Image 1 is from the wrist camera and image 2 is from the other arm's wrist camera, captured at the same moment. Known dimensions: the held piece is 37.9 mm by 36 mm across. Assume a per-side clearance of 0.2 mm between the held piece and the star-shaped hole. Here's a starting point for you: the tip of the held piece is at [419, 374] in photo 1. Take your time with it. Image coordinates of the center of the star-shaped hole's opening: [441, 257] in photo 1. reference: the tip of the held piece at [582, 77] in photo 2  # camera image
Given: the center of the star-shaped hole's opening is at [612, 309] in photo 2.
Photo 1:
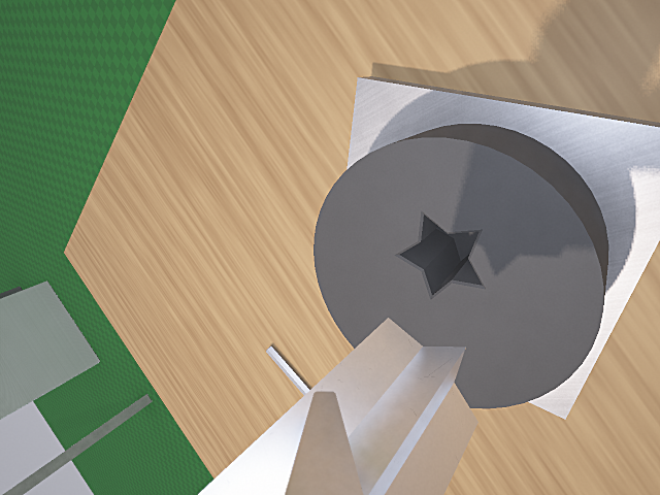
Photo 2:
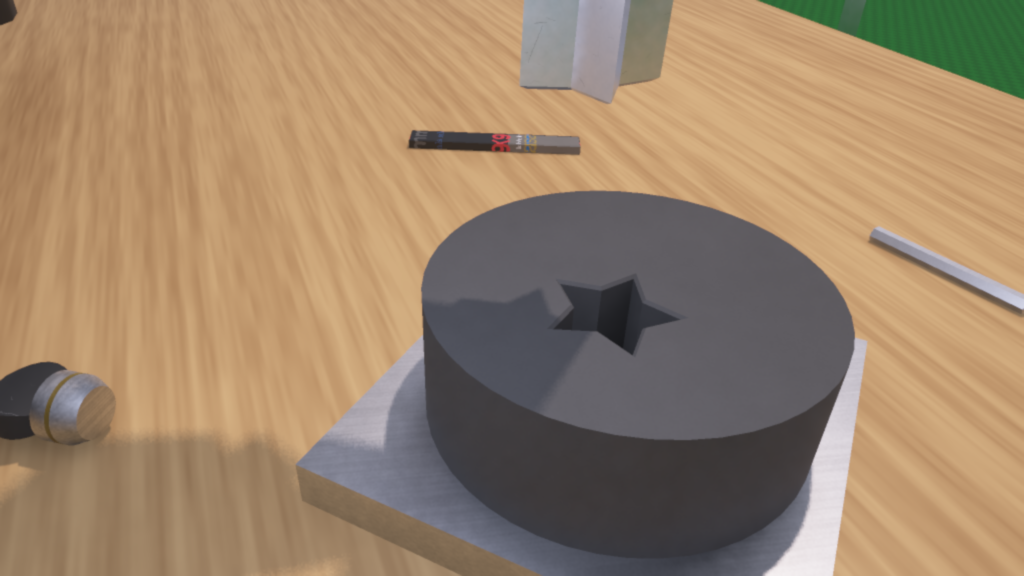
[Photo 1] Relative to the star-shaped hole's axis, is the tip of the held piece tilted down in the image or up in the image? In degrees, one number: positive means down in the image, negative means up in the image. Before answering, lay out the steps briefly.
Tip at [419, 374]
30 mm back along its center line: [370, 440]
If it were straight, that would be at [373, 445]
The difference has a component of 3.7 px up in the image
At about 2.91 px/mm, that's 3.7 / 2.91 = 1.3 mm
Its rear end leans asin(1.3 / 30) = 2° that way, so its tip points down in the image
Final answer: 2

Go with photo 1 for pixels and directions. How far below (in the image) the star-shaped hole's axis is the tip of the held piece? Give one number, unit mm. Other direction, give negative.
8.3

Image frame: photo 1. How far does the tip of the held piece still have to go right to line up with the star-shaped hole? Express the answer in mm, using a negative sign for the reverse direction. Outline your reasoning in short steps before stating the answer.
Tip at [419, 374], star-shaped hole at [441, 257]
Gap along the axis ≈ 64.2 mm
Pushed straight in, it lands at [478, 285]
Its miss has a component of 41.5 px right
Scale that way ≈ 2.42 px/mm
Offset = 41.5 / 2.42 = 17.1 mm
Final answer: -17.1

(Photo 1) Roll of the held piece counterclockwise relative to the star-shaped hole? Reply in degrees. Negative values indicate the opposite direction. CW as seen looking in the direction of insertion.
5
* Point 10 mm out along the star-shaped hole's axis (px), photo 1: [432, 266]
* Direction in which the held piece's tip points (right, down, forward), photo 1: [0.57, -0.30, 0.76]
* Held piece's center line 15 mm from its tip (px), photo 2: [589, 18]
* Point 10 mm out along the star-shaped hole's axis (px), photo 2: [616, 281]
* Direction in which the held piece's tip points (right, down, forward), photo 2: [-0.05, 0.80, 0.60]
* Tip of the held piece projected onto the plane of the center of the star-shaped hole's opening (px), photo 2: [564, 282]
